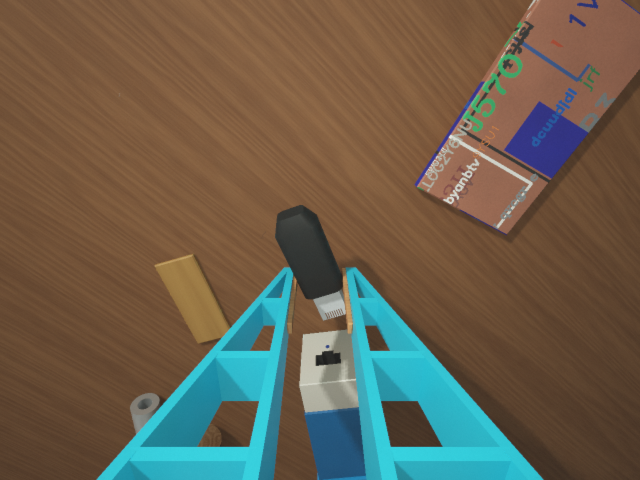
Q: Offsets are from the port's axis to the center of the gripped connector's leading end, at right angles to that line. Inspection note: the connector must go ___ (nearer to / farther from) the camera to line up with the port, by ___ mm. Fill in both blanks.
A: Farther from, 2.4 mm

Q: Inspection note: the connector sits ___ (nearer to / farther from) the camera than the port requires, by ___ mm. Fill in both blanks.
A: Nearer to, 2.4 mm

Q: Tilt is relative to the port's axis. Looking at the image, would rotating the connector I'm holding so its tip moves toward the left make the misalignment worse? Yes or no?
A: No

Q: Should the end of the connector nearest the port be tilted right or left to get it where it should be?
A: left

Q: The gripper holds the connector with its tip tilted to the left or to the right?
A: The tip is tilted to the right.

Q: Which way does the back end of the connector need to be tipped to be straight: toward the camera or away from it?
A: The back end needs to be tipped away from the camera.

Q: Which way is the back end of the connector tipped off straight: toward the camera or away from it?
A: The back end is tipped toward the camera.

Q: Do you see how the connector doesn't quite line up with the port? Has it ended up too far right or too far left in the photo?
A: It's ended up too far right.

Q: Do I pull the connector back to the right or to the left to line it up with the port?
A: left
